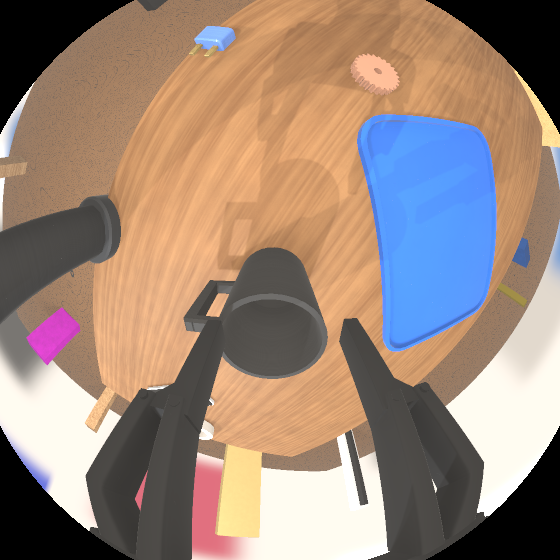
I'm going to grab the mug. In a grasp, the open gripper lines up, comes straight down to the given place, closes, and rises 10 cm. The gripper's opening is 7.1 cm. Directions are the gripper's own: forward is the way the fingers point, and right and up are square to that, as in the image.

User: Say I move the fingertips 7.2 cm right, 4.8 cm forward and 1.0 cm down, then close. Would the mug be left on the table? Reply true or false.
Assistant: true

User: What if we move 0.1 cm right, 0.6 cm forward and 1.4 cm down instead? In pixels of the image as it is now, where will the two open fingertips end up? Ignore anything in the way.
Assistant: [229, 343] and [336, 341]

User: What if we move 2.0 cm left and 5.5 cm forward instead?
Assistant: [216, 291] and [300, 290]
